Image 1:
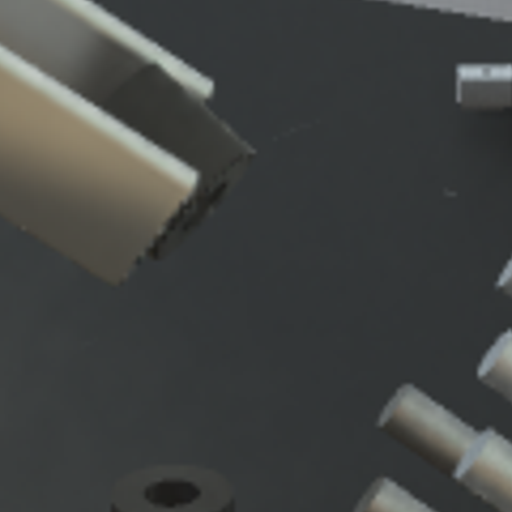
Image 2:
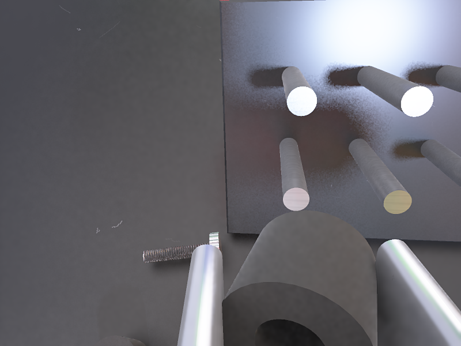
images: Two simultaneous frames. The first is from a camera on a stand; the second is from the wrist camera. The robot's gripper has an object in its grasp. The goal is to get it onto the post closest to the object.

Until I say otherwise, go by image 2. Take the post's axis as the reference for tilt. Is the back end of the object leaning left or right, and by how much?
Left, 15°
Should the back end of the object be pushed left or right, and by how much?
Right, 15°
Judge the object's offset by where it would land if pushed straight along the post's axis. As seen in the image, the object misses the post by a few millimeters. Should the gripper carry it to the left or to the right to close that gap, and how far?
To the left, 1 mm
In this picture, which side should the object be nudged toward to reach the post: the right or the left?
It should be nudged toward the left.
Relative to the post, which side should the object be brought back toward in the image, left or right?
Left
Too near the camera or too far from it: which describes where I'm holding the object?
Too near the camera.
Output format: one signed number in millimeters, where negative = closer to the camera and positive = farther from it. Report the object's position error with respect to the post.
-8
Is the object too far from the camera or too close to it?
Too close to the camera, by 8 mm.
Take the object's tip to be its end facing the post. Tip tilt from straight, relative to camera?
3° away from the camera.
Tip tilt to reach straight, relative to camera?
3° toward the camera.
